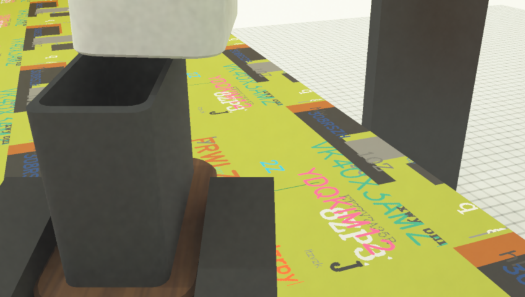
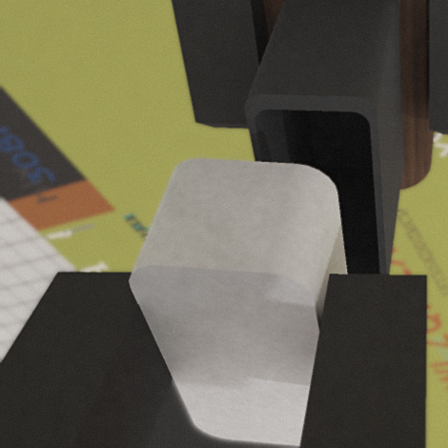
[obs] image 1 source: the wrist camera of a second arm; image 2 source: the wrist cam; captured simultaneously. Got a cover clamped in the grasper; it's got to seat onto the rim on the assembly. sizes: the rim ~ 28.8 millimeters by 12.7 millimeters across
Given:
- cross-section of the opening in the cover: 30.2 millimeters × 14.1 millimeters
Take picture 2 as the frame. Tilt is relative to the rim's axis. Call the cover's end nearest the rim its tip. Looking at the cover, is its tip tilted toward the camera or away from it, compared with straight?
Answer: toward
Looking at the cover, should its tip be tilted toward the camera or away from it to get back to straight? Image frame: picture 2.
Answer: away
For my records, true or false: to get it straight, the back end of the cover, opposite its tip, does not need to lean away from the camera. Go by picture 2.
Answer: True
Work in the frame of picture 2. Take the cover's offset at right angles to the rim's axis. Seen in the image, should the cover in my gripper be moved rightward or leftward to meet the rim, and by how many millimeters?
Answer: Rightward, 3.6 mm
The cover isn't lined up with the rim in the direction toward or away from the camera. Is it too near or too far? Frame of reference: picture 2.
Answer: Too far
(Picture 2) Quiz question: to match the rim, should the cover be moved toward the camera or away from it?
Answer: Toward it
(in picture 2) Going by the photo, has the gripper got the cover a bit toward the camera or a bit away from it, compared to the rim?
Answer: A bit away from the camera, 7.5 mm.
